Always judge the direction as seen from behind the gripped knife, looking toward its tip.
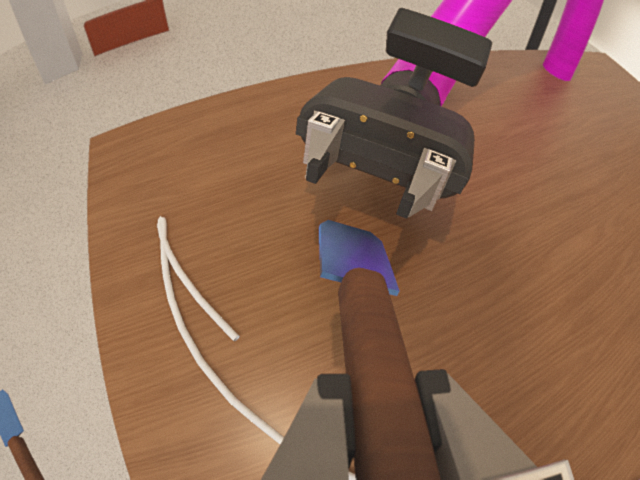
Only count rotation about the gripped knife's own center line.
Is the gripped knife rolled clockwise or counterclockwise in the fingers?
Clockwise
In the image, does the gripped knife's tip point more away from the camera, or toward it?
Away
